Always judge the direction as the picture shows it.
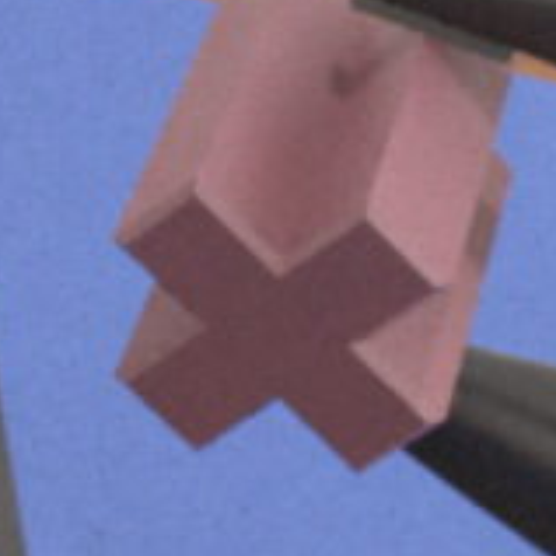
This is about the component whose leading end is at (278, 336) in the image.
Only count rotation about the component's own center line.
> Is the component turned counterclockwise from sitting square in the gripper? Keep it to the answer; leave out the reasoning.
no

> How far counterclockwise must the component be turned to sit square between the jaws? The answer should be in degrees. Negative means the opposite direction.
28
